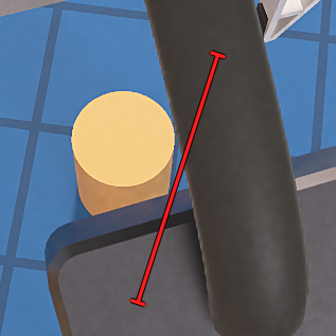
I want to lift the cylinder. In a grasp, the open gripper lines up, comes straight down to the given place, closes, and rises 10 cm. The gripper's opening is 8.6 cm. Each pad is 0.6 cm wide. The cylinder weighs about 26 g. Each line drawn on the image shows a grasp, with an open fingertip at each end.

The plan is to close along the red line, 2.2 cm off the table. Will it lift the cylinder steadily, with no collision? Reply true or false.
false
